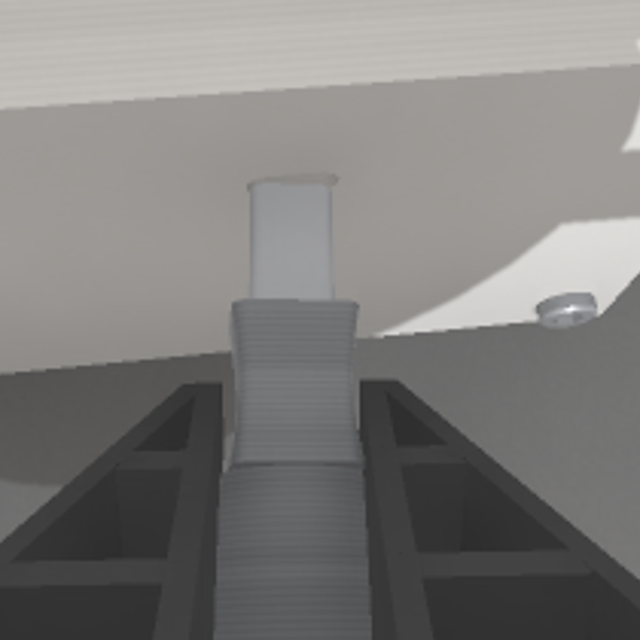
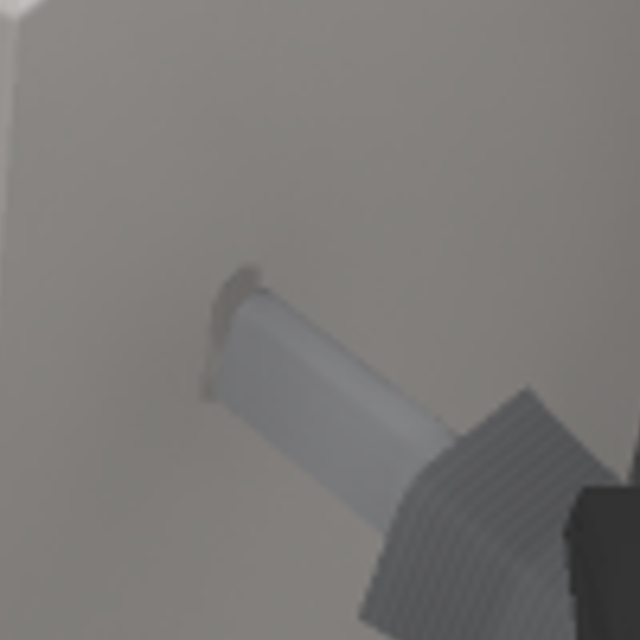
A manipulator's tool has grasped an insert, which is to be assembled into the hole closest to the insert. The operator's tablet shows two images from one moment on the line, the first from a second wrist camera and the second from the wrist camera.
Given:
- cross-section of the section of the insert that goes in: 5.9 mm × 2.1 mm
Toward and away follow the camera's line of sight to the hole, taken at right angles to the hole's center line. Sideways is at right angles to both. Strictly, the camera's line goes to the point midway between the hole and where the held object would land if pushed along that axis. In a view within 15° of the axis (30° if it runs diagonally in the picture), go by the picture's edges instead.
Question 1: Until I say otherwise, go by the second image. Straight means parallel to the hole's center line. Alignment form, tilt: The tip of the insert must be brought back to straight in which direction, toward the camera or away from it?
The tip must be brought back 4° away from the camera.
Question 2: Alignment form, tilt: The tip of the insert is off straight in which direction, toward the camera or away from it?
The tip is off straight by 4° toward the camera.
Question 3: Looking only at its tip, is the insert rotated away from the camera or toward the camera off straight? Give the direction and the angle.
Toward the camera, 4°
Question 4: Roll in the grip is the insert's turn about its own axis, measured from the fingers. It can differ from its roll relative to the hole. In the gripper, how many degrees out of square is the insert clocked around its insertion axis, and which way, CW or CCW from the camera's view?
5° CW
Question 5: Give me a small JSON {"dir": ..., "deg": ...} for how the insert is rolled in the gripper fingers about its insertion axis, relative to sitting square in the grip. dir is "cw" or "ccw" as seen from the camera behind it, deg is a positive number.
{"dir": "cw", "deg": 5}
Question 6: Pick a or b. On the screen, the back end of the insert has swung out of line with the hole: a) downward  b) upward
a
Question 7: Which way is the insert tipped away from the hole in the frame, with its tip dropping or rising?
rising
